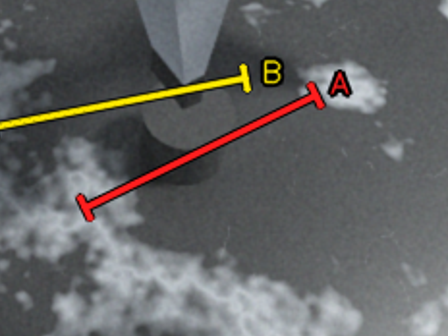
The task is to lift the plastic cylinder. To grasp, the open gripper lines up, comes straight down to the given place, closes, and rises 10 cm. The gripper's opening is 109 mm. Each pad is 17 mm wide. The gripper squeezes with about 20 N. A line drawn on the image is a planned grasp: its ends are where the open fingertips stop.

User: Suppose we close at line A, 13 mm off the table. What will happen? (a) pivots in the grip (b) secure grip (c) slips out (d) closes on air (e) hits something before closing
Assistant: b
